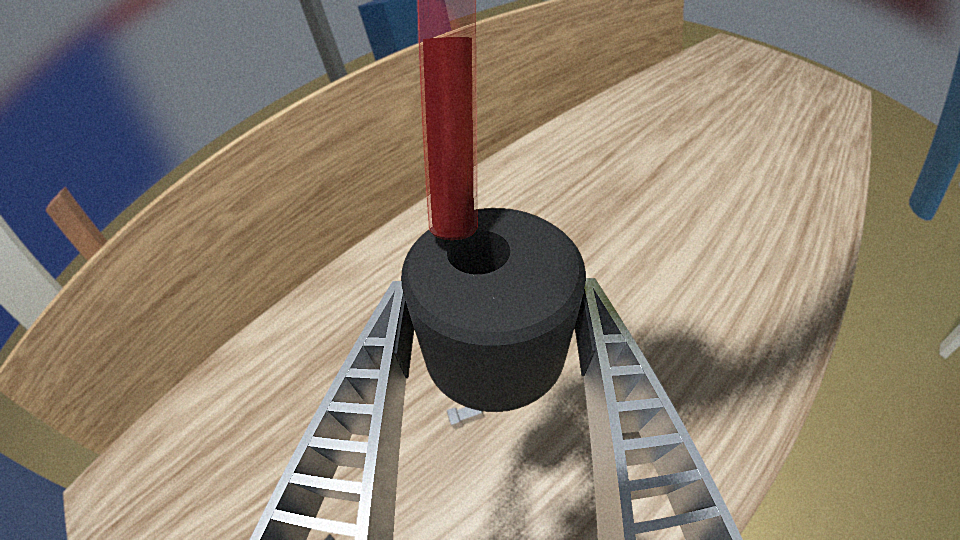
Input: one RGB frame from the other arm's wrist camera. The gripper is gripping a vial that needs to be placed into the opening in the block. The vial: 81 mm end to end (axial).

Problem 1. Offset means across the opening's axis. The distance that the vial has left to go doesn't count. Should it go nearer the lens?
Yes
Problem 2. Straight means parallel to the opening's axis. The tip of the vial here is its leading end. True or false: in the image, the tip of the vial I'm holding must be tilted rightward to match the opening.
True
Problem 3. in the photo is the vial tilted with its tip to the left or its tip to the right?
left
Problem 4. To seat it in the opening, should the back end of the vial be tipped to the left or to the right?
left
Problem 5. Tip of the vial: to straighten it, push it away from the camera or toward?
Away
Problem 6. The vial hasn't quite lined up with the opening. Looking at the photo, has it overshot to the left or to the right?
It has overshot to the left.
